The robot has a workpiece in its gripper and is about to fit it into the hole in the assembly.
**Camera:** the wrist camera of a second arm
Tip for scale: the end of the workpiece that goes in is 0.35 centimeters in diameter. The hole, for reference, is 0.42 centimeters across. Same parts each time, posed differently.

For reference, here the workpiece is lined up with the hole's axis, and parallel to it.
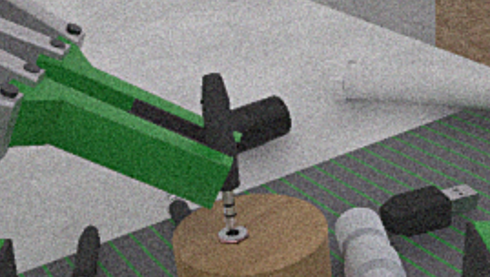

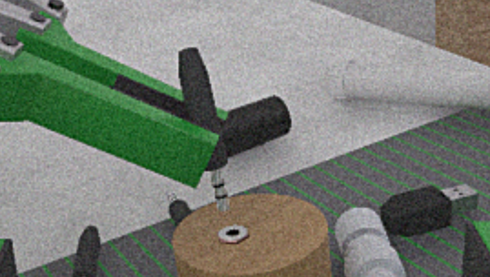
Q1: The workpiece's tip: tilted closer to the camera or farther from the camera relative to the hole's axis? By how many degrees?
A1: Closer, 2.9 degrees
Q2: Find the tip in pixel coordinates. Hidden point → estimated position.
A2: x=224, y=209

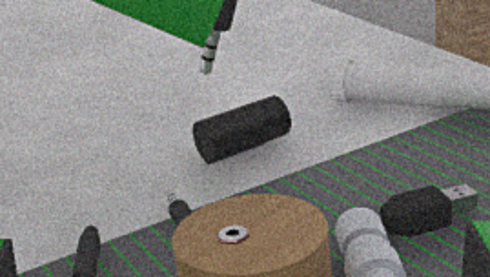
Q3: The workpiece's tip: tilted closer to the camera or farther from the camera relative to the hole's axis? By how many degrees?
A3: Farther, 10.7 degrees
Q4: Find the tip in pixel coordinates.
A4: x=204, y=72

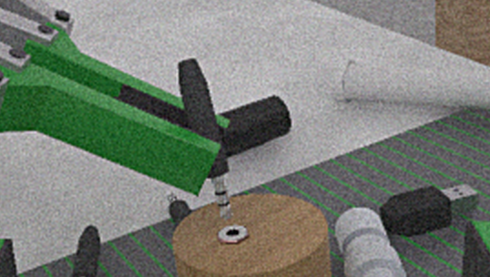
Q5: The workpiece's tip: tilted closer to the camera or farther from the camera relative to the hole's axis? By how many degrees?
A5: Closer, 8.2 degrees
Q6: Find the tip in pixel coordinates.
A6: x=227, y=217

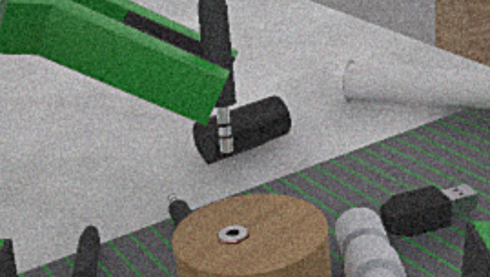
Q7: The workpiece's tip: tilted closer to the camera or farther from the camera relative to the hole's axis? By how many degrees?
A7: Closer, 5.2 degrees
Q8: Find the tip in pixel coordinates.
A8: x=226, y=151

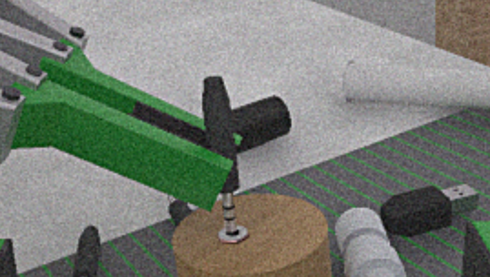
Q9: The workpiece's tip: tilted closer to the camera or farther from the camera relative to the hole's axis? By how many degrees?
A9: Closer, 2.4 degrees
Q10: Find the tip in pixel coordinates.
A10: x=231, y=230

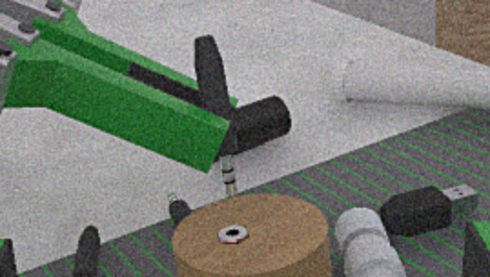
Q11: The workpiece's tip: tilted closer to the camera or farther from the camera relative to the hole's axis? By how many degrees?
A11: Closer, 1.9 degrees
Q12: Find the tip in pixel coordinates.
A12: x=232, y=194
